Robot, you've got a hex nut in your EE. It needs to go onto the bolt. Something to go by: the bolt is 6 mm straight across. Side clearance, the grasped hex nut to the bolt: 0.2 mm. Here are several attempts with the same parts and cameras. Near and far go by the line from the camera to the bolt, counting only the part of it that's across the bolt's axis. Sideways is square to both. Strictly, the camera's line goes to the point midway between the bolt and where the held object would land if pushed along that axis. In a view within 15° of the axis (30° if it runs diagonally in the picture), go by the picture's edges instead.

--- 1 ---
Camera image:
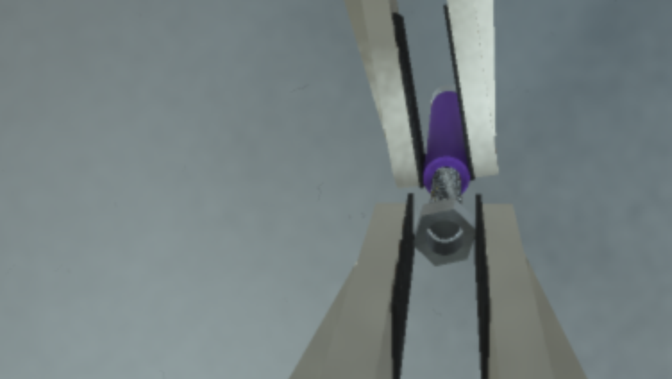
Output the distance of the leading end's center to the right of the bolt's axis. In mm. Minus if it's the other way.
0.0
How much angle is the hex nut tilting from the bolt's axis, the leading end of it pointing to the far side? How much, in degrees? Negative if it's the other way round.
0
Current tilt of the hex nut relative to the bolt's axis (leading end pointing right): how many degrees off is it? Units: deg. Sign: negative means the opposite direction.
0
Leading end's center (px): (445,225)
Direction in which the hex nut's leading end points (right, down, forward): [-0.03, -0.31, 0.95]

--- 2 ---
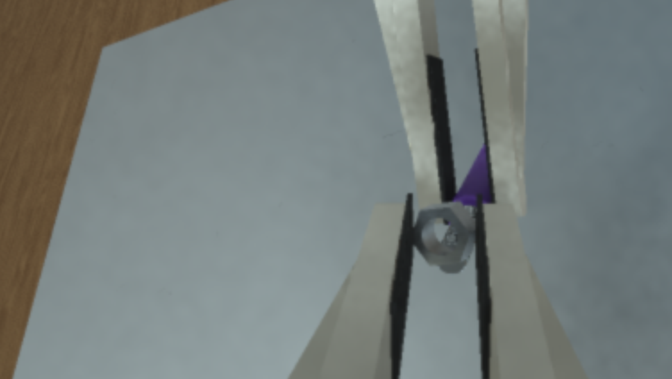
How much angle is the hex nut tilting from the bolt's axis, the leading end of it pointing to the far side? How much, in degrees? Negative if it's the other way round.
0
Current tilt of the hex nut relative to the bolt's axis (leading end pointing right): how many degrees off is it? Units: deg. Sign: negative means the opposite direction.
13
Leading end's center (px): (451,229)
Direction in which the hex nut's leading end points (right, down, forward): [0.34, -0.13, 0.93]

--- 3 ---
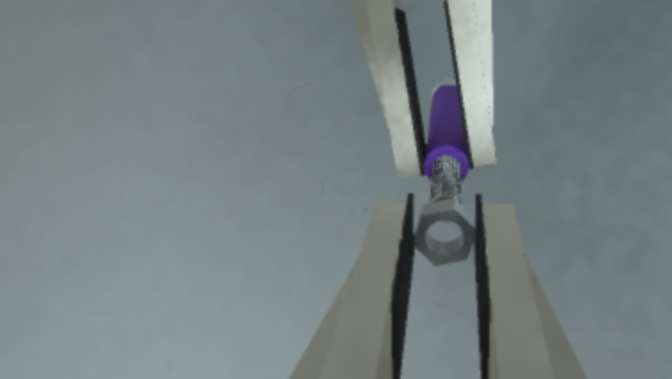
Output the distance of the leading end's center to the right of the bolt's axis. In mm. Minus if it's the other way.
0.1
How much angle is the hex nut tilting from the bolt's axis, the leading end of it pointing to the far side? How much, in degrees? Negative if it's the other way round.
0
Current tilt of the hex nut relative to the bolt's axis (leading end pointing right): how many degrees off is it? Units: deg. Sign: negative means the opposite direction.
0
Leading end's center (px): (445,225)
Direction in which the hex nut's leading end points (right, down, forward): [-0.03, -0.31, 0.95]

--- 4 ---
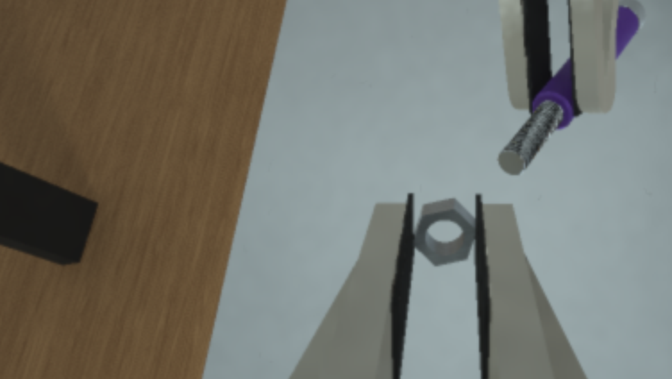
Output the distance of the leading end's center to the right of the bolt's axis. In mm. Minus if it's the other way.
-2.3
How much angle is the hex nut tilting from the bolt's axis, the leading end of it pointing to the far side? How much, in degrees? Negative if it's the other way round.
27
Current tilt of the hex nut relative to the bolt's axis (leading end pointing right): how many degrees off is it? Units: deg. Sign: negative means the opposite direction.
-15
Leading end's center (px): (445,225)
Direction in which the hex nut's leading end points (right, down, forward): [-0.03, -0.31, 0.95]
